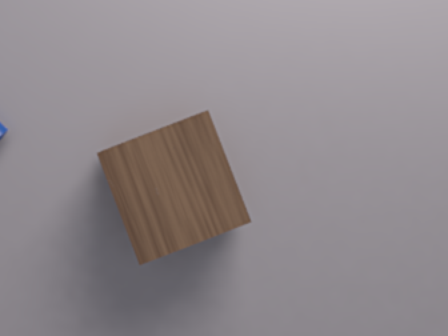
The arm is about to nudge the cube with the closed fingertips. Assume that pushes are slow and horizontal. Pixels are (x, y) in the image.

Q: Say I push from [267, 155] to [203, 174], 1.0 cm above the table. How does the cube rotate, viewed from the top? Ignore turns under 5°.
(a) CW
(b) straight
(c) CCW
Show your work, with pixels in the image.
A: In the image, it goes mostly left.
The center of mass is at [172, 184].
The push's line passes through the center of mass.
Pushing left, through the center of mass, slides it with almost no turn.
Answer: b
